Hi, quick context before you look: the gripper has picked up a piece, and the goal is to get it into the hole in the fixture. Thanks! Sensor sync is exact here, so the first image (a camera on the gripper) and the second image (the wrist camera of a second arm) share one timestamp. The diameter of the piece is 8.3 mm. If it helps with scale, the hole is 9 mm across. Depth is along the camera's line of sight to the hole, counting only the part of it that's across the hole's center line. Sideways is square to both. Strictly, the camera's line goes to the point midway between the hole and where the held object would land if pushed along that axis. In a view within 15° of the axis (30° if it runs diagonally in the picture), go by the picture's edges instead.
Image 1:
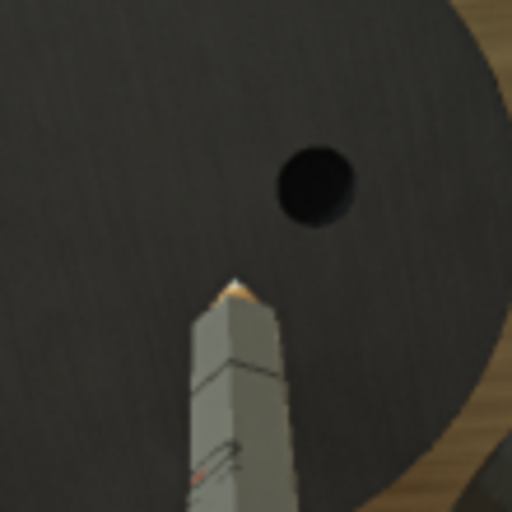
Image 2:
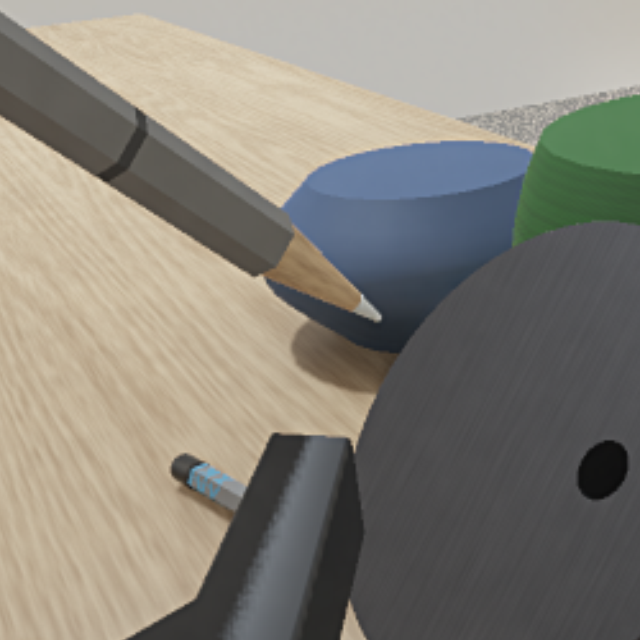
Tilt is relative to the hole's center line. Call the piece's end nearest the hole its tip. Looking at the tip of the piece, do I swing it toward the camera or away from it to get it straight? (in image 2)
Away
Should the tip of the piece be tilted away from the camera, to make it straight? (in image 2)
Yes
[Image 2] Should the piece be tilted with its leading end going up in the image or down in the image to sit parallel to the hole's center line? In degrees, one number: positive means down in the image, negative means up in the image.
-2
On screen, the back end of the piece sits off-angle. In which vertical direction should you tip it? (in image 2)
Down
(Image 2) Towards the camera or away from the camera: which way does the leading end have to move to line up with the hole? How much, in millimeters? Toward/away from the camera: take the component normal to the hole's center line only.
Towards, 12 mm
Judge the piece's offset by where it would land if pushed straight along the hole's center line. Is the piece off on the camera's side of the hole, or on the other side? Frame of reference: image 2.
the other side
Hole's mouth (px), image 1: (316, 187)
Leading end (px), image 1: (235, 286)
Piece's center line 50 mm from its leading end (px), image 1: (243, 472)
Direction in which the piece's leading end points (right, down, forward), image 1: [0.01, -0.47, 0.88]
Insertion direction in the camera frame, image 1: [-0.06, -0.49, 0.87]
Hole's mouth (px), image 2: (602, 470)
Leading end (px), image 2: (379, 318)
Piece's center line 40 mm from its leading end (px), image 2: (82, 119)
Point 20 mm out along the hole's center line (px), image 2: (512, 415)
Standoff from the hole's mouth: 36 mm
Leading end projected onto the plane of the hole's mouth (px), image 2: (557, 429)
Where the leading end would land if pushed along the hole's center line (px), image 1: (207, 187)
